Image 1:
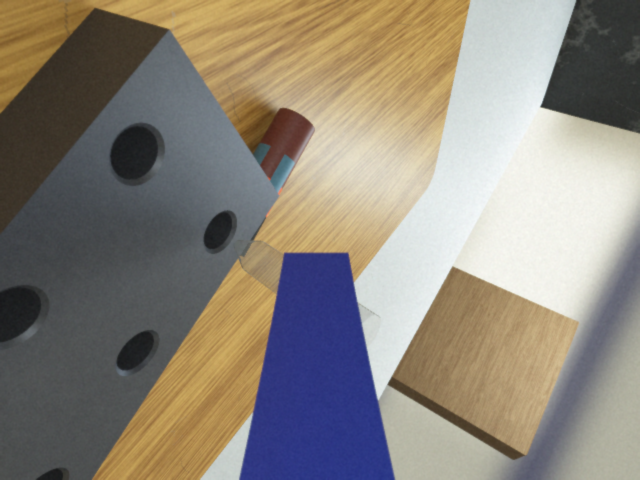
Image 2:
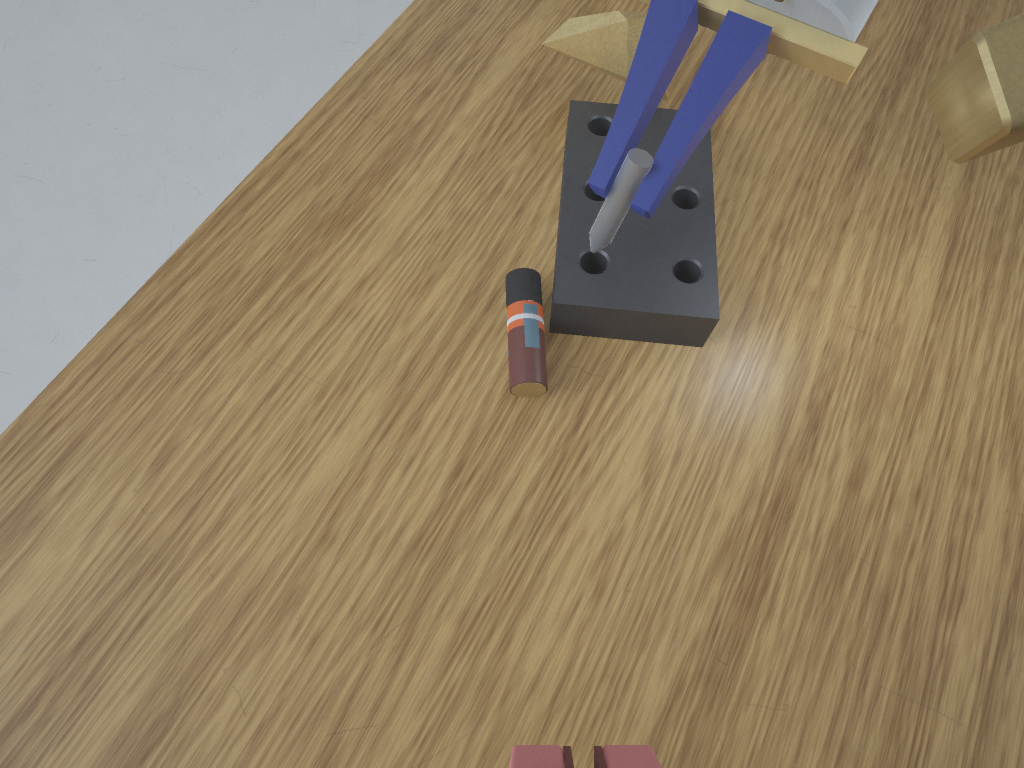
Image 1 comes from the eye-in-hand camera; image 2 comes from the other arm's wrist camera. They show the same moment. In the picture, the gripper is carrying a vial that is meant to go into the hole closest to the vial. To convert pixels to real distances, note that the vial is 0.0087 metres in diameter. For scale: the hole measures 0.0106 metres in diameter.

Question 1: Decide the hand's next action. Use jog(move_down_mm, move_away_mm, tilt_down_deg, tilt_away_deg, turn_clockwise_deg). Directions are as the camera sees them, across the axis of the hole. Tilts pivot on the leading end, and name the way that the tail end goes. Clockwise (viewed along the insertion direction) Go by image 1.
jog(-0.7, -1.0, -5, 12, 0)
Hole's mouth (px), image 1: [220, 232]
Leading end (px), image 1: [236, 243]
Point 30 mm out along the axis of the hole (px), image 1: [314, 282]
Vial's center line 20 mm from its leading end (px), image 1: [287, 278]
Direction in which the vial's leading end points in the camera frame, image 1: [-0.69, -0.40, 0.60]
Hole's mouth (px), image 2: [594, 261]
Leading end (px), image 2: [593, 251]
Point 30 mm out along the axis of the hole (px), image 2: [606, 208]
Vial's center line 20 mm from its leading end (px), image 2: [612, 212]
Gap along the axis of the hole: 5.4 mm
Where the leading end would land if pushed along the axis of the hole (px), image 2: [591, 259]
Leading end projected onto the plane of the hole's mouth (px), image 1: [221, 235]
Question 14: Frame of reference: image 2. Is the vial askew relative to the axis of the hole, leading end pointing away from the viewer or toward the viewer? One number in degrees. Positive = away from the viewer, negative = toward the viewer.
-8
